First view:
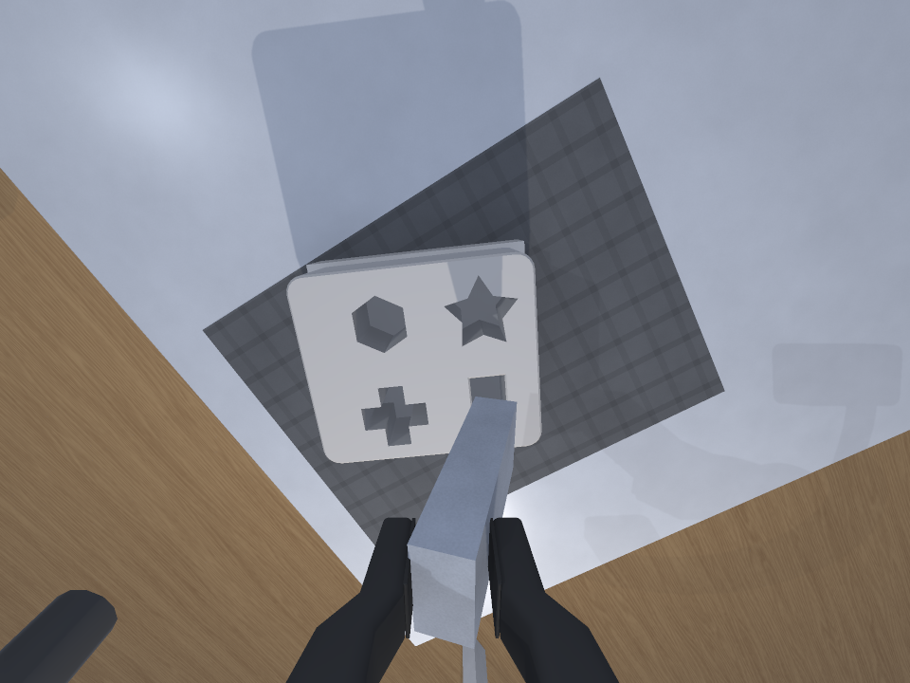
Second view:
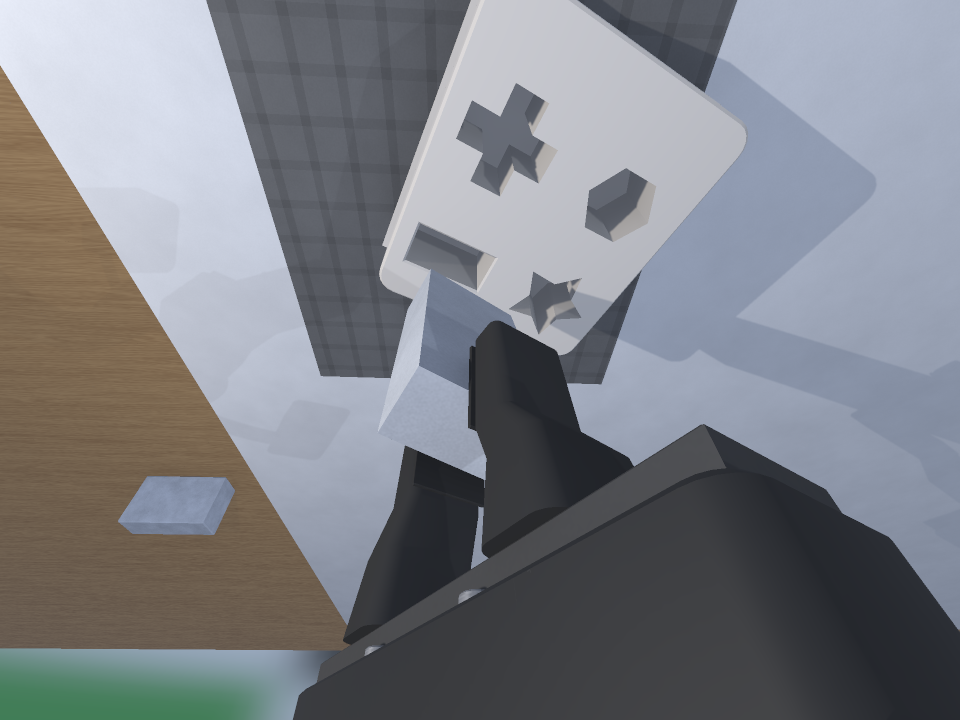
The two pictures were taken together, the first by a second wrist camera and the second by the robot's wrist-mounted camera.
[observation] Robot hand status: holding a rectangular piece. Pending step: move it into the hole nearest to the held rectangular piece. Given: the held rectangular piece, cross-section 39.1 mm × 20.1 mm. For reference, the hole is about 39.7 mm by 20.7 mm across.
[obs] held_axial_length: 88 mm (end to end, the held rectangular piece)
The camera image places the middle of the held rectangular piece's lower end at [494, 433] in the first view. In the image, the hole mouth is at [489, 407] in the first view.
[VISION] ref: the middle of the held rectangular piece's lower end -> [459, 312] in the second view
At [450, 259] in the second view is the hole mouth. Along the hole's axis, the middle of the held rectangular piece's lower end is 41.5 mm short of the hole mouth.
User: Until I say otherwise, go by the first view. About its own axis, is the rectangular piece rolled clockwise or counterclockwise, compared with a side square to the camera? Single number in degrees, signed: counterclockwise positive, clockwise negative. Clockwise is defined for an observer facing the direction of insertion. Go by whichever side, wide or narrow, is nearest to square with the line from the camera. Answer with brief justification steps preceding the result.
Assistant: Across its tip, its midline runs from [475, 430] to [514, 436]
Square to the camera, that would run from [475, 426] to [514, 440]
So it's rolled about 13° counterclockwise
Final answer: 13

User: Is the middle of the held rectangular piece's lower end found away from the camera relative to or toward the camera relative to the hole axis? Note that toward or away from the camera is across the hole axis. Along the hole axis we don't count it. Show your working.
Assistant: The first view: tip at [494, 433], hole at [489, 407]
The second view: tip at [459, 312], hole at [450, 259]
Let g be the gap along the axis, d the offset away from the first view's camera, and s the offset to the right in the first view
s ≈ -0.1 mm
In the first view it looks 12.8 mm out along the axis: 0.45 g + 0.9 d = 12.8
In the second view it looks 21.1 mm out along the axis: 0.48 g - 0.2 d + 0.85 s = 21.1
Solving: g = 41.4 mm, d = -6.5 mm
Final answer: Toward

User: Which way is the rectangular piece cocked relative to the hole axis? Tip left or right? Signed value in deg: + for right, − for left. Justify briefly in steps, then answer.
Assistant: Tip at [494, 433]
50 mm back along its center line: [471, 506]
If it were straight, that would be at [508, 500]
The difference has a component of 37.6 px left
At about 2.62 px/mm, that's 37.6 / 2.62 = 14.4 mm
Its rear end leans asin(14.4 / 50) = 17° that way, so its tip points right
Final answer: 17

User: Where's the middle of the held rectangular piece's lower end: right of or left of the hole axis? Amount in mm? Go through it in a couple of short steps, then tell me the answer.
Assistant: Tip at [494, 433], hole at [489, 407]
Gap along the axis ≈ 41.5 mm
Pushed straight in, it lands at [487, 398]
Its miss has a component of 0.2 px left
Scale that way ≈ 1.66 px/mm
Offset = 0.2 / 1.66 = 0.1 mm
Final answer: 0.1 mm left

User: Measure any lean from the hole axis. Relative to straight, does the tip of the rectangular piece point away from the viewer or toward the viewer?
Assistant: toward

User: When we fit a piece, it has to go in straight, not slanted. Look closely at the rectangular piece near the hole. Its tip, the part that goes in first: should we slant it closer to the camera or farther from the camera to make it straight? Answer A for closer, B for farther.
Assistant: B

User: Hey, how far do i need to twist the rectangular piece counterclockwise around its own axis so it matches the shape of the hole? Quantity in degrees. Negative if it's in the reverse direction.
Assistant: 6

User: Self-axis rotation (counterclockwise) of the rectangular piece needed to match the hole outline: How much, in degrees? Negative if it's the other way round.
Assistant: 6
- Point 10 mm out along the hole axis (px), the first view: [491, 415]
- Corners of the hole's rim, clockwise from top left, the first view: [469, 378], [504, 375], [508, 435], [475, 438]
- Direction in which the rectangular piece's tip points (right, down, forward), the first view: [0.27, -0.38, 0.88]
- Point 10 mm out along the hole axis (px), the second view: [449, 270]
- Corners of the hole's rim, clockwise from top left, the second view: [420, 224], [495, 259], [476, 291], [404, 260]
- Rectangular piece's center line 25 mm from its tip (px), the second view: [462, 334]
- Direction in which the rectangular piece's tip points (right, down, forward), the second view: [-0.07, -0.46, 0.89]
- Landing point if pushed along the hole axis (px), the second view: [462, 263]
